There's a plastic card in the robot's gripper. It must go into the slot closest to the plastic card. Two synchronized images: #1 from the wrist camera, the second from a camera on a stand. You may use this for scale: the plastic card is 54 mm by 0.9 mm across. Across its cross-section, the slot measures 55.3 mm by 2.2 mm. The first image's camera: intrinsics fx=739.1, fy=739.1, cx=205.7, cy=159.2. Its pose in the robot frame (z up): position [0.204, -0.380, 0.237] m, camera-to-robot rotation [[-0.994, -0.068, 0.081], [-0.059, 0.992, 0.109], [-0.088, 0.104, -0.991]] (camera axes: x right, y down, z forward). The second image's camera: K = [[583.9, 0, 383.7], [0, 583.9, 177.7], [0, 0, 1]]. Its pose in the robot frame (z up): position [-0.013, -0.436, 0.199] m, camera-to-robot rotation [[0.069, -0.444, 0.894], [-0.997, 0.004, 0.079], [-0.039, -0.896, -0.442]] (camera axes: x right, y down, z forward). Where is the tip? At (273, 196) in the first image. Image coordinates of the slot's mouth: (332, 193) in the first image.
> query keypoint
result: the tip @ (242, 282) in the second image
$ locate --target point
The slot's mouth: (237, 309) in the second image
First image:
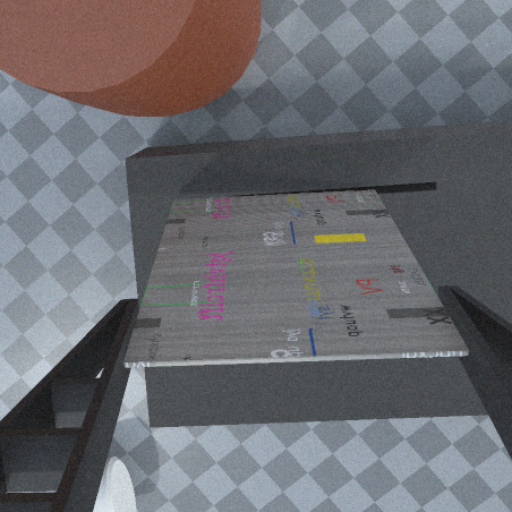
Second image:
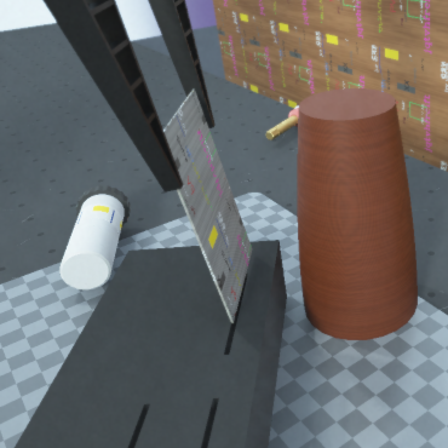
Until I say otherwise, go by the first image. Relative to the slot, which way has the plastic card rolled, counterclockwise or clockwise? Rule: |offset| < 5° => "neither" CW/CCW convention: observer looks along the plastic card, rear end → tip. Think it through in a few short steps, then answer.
Across its tip, its midline runs from (178, 200) to (369, 191)
Matched to the slot, that would run from (179, 202) to (369, 189)
So it's rolled about 1° clockwise
=> neither
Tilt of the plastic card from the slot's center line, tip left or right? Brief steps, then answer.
Tip at (273, 196)
50 mm back along its center line: (282, 269)
If it were straight, that would be at (274, 233)
The difference has a component of 8.9 px right
At about 4.95 px/mm, that's 8.9 / 4.95 = 1.8 mm
Its rear end leans asin(1.8 / 50) = 2° that way, so its tip points left
=> left
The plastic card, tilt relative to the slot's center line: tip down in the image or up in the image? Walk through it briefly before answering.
Tip at (273, 196)
50 mm back along its center line: (282, 269)
If it were straight, that would be at (274, 233)
The difference has a component of 36.0 px down in the image
At about 4.84 px/mm, that's 36.0 / 4.84 = 7.4 mm
Its rear end leans asin(7.4 / 50) = 9° that way, so its tip points up in the image
=> up
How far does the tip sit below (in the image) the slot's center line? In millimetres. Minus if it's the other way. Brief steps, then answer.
Tip at (273, 196), slot at (332, 193)
Gap along the axis ≈ 2.8 mm
Pushed straight in, it lands at (273, 194)
Its miss has a component of 2.3 px down in the image
Scale that way ≈ 3.64 px/mm
Offset = 2.3 / 3.64 = 0.6 mm
=> 0.6
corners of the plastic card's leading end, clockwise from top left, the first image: (178, 199), (369, 189), (369, 192), (179, 202)
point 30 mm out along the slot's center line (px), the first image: (342, 212)
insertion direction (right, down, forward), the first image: [0.09, -0.10, 0.99]
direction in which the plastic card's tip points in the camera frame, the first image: [0.05, -0.25, 0.97]
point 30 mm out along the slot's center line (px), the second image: (226, 252)
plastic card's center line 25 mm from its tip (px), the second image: (225, 238)
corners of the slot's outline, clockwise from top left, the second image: (243, 273), (248, 273), (229, 354), (223, 354)
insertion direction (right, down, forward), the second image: [0.04, 0.90, 0.44]
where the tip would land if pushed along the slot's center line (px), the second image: (243, 287)
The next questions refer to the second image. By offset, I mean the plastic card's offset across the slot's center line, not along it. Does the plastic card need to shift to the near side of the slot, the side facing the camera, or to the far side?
near
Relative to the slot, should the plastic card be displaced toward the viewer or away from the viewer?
Toward the viewer
